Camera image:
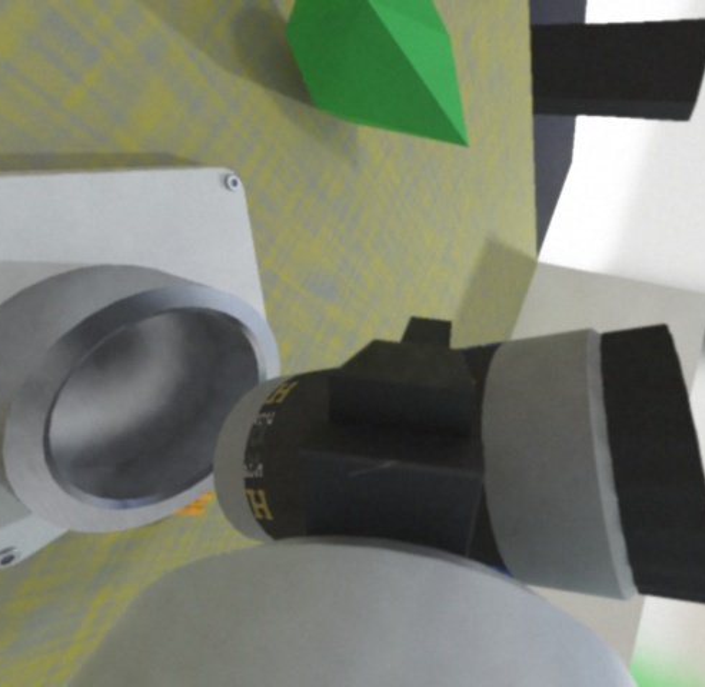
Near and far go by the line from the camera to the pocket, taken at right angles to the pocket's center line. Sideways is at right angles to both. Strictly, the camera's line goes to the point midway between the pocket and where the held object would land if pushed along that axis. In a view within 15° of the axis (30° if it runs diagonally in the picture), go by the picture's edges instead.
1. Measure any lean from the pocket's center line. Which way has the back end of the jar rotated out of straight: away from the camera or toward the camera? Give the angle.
Toward the camera, 19°
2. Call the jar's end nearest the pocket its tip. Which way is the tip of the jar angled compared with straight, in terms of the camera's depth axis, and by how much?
Away from the camera, 19°
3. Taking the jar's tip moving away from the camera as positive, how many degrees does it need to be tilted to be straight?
-19°
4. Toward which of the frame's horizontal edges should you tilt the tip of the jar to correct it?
Toward the top edge
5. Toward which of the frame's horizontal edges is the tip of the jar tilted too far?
Toward the bottom edge
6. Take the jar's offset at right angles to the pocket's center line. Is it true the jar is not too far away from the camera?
No
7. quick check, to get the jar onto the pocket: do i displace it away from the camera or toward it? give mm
toward the camera, 24.0 mm
